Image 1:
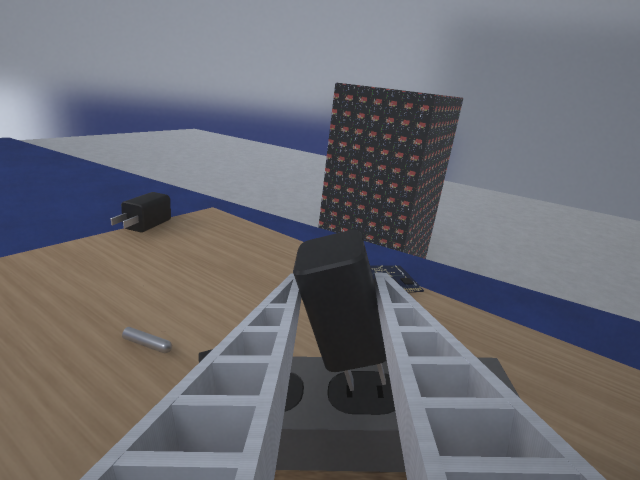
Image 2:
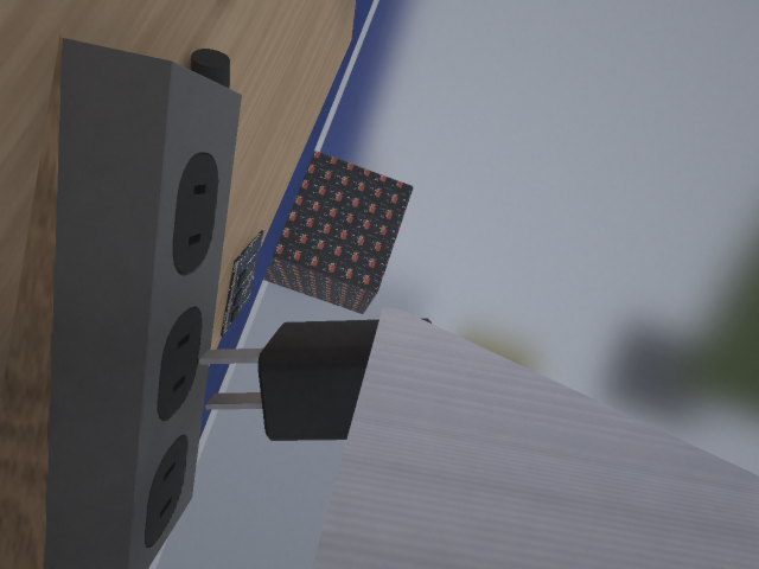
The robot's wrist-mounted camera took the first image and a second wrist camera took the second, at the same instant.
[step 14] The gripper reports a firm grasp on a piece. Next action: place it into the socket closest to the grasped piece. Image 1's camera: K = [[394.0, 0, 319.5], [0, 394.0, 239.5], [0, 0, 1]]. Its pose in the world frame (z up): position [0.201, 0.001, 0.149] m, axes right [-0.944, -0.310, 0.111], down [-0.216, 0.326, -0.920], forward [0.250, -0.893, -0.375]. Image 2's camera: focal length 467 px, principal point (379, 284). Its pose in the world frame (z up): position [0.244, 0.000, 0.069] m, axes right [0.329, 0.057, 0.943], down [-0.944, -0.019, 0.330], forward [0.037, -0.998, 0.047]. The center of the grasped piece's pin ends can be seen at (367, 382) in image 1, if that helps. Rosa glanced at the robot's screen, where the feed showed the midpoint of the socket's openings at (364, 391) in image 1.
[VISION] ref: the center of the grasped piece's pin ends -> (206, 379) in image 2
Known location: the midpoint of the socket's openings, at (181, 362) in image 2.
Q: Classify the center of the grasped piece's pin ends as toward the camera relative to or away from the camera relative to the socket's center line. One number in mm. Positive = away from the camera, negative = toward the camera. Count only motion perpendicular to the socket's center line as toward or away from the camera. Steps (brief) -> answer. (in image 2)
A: Image 2: tip at (206, 379), socket at (181, 362)
Image 1: tip at (367, 382), socket at (364, 391)
Let g be the gap along the axis, d the offset away from image 2's camera, and s the offset downward in image 2
s ≈ 3.0 mm
In image 2 it looks 7.1 mm out along the axis: 0.94 g + 0.33 d = 7.1
In image 1 it looks 1.1 mm across the axis (right is positive): 0.41 d + 0.91 s = 1.1
Solving: g = 8.9 mm, d = -4.0 mm
So: -4.0
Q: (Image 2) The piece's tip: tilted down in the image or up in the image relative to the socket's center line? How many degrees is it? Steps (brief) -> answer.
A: Tip at (206, 379)
30 mm back along its center line: (319, 376)
If it were straight, that would be at (318, 402)
The difference has a component of 24.9 px up in the image
At about 3.94 px/mm, that's 24.9 / 3.94 = 6.3 mm
Its tail end leans asin(6.3 / 30) = 12° that way, so its tip points down in the image
So: Down, 12°
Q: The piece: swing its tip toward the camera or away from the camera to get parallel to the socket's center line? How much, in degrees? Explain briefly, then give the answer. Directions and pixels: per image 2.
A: If it were straight, the piece would be seen about 74° from end-on
It's seen about 67° from end-on
Its tail end leans 74 - 67 = 7° toward the camera, so its tip points away from the camera
So: Toward, 7°
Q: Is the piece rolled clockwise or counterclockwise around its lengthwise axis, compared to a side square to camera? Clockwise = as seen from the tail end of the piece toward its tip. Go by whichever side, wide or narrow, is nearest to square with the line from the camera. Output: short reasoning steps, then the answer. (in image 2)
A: Across its tip, its midline runs from (202, 354) to (209, 404)
Square to the camera, that would run from (207, 352) to (204, 407)
So it's rolled about 25° counterclockwise
So: Counterclockwise
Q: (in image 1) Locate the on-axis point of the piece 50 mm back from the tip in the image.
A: (335, 273)
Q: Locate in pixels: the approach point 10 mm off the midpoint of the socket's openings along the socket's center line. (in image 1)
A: (365, 372)
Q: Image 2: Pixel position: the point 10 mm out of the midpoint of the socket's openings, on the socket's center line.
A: (217, 370)
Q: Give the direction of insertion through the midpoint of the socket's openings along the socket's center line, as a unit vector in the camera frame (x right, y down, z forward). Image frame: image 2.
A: [-0.98, -0.20, -0.01]
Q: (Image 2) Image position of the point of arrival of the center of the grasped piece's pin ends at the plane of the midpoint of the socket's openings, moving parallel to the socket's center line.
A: (172, 372)
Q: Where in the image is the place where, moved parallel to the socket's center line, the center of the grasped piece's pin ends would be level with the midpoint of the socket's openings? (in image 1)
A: (367, 400)
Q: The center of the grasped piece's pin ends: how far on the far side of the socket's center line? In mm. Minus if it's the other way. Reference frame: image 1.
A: -4.8
